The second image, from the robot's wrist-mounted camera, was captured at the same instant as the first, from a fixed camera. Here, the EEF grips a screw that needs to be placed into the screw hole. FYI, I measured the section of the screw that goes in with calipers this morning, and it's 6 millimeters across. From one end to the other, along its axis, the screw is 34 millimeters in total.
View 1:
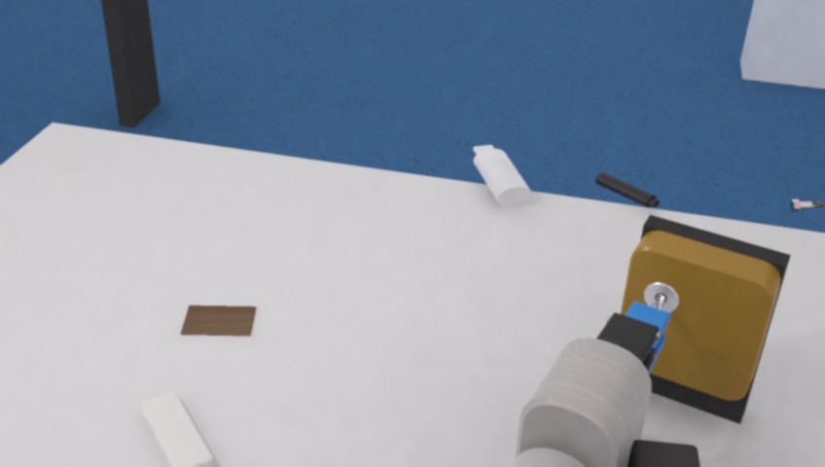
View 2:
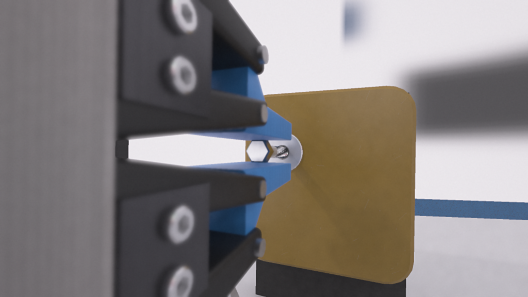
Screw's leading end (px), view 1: (661, 299)
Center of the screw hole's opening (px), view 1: (660, 298)
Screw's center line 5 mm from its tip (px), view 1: (658, 303)
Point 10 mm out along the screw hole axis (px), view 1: (656, 307)
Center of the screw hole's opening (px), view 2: (282, 152)
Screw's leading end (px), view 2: (282, 152)
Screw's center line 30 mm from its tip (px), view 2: (260, 151)
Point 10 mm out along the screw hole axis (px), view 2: (276, 152)
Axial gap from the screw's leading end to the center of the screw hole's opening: 0.2 mm
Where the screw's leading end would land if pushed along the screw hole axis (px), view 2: (283, 152)
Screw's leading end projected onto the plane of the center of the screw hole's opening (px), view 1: (661, 298)

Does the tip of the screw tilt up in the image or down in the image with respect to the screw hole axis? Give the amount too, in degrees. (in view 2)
Down, 1 degree

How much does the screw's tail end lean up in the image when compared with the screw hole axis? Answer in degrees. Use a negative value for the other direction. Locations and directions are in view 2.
+1

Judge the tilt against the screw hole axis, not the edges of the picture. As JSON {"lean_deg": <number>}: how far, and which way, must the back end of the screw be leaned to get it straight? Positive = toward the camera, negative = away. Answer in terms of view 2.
{"lean_deg": 2}

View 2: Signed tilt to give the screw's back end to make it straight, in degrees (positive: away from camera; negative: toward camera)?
-2°
